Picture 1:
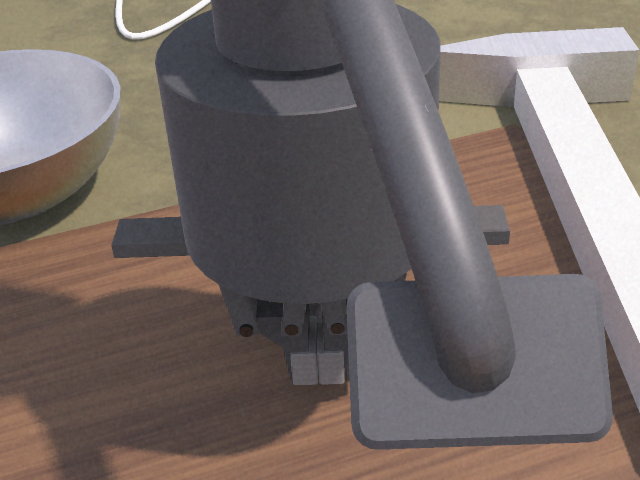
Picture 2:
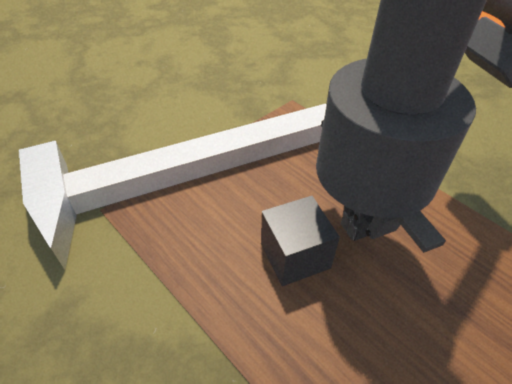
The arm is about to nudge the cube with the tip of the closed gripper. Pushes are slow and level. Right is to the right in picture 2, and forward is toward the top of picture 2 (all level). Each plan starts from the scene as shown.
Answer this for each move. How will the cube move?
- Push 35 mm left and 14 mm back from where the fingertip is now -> It slides along with almost no turn.
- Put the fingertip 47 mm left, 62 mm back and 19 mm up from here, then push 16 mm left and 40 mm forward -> It slides, and turns clockwise by about 35° (seen from above).
